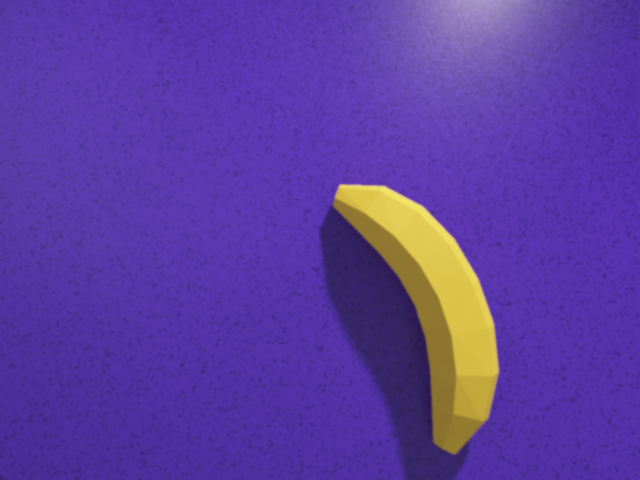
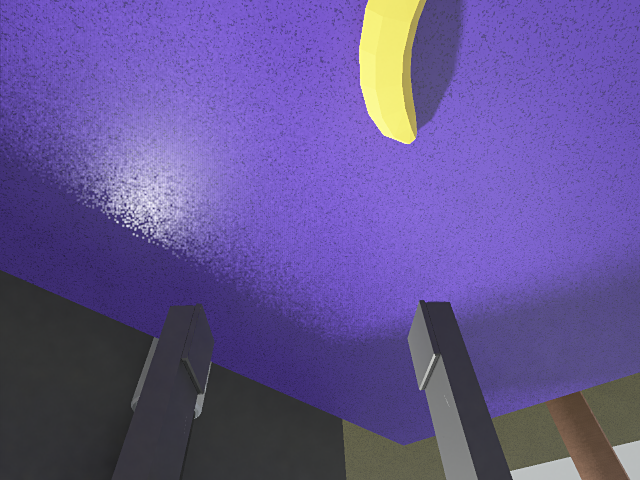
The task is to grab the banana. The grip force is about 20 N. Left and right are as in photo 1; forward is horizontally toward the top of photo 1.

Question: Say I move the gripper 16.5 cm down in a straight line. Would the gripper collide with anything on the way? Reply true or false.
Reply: true
